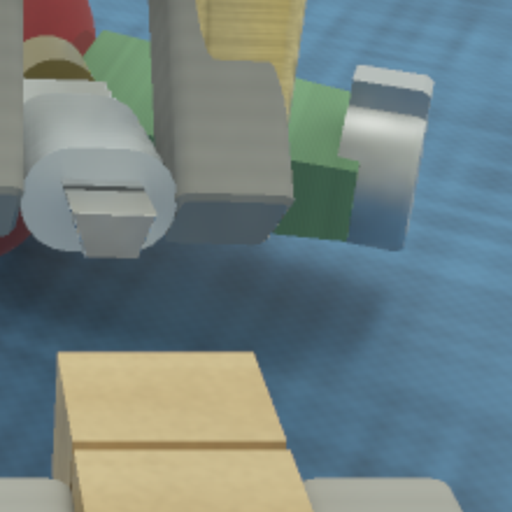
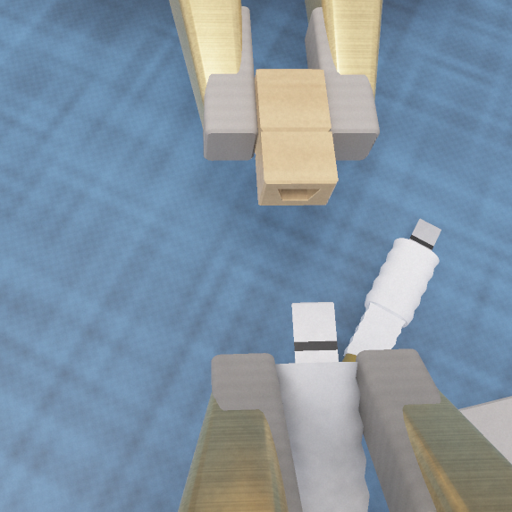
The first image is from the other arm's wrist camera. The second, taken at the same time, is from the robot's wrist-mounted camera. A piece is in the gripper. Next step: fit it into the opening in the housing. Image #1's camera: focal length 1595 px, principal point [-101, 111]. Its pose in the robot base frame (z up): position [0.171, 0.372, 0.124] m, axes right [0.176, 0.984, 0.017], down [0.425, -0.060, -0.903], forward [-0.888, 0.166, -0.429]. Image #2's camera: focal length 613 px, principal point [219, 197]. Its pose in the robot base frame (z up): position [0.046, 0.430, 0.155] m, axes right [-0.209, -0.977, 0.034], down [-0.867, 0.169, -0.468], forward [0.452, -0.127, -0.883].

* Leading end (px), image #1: [113, 236]
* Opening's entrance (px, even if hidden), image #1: [150, 410]
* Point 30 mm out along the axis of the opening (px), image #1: [97, 200]
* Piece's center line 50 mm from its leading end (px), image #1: [50, 83]
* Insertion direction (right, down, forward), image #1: [0.00, 0.40, -0.92]
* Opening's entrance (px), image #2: [297, 194]
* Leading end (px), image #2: [310, 303]
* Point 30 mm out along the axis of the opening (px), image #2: [314, 373]
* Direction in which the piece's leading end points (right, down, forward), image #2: [-0.03, -0.96, 0.29]
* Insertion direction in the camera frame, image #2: [-0.03, -0.90, 0.44]
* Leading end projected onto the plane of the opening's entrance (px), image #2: [299, 189]
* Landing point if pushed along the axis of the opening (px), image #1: [151, 382]

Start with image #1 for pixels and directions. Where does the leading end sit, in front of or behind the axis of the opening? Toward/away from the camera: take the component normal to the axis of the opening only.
In front

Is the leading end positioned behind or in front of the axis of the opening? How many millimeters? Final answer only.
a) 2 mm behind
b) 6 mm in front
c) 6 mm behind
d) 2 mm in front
d

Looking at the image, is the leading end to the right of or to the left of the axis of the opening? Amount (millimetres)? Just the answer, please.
Right, 1 mm

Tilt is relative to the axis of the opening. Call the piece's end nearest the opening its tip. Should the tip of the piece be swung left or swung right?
It should be swung left.

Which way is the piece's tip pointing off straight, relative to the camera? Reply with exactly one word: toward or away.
toward

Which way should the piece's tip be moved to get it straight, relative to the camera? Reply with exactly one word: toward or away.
away

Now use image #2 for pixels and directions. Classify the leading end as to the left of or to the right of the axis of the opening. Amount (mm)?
0 mm

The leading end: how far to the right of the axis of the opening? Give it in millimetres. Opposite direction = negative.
0
